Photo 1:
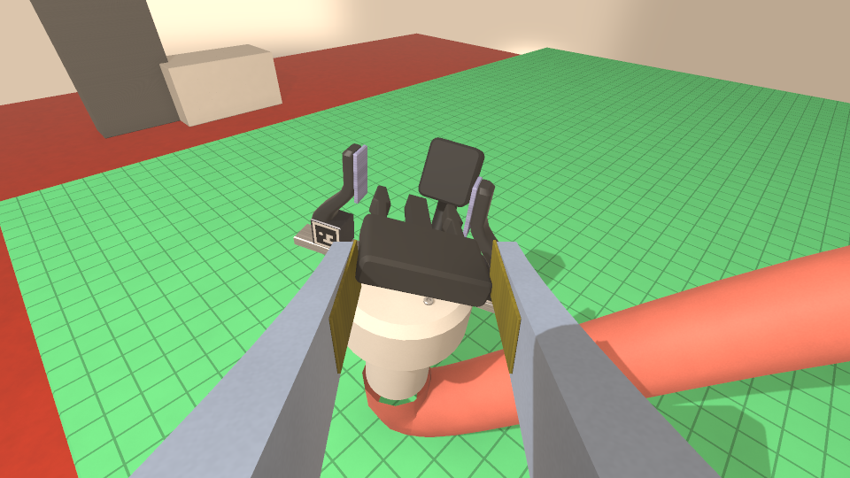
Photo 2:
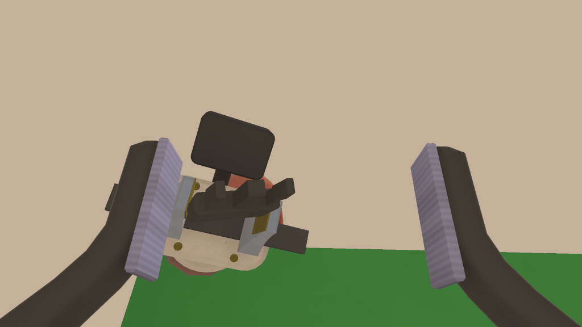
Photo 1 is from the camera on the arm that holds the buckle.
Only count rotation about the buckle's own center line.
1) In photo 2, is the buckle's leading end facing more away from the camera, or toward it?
Toward
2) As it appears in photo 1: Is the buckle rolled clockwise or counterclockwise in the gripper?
Clockwise
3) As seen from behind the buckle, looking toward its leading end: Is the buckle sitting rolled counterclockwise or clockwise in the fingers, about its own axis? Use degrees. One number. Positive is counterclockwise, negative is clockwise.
-19
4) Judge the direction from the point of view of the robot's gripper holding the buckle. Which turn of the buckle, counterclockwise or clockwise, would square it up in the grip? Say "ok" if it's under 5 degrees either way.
Counterclockwise
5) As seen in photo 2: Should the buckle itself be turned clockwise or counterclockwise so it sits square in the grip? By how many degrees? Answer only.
Clockwise, 19 degrees
